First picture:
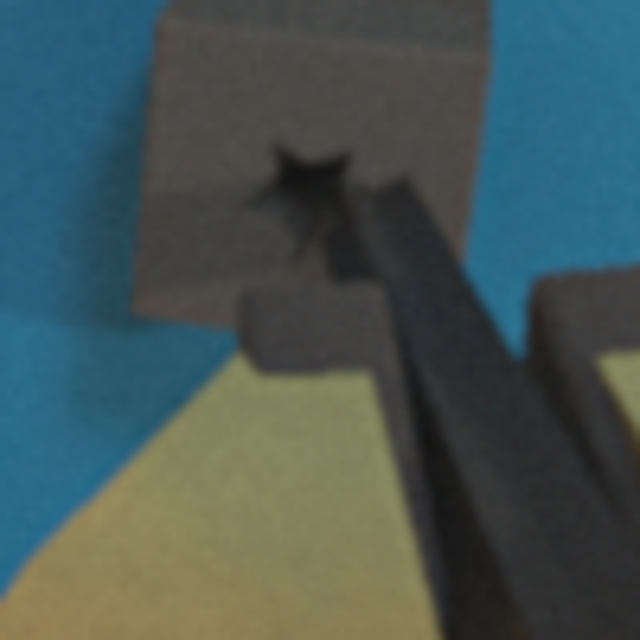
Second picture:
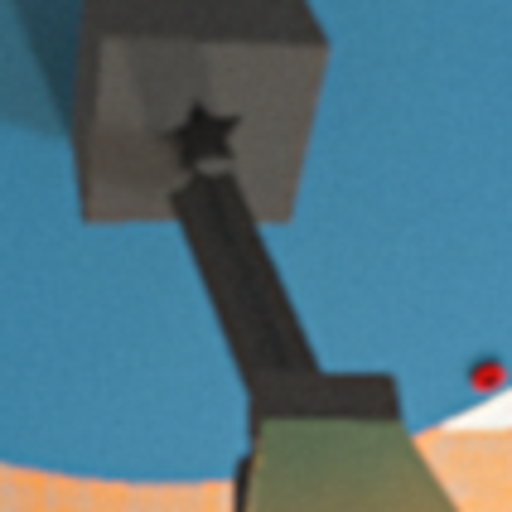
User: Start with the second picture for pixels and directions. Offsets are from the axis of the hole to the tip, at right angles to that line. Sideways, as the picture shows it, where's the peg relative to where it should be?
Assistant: Too far left

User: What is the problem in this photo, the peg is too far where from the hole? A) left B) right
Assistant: A

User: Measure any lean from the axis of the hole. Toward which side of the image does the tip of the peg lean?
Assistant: Left

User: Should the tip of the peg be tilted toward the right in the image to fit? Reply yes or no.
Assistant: yes

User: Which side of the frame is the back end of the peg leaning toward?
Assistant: Right

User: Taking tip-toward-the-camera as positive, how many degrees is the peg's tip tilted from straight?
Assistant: 12.7 degrees

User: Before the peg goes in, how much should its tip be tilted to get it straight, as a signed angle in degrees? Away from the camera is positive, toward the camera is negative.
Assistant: +12.7°

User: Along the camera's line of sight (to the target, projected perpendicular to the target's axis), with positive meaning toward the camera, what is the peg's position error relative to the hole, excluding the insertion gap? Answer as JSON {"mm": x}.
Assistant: {"mm": -4.7}

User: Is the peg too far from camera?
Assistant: Yes

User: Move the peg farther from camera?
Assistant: No
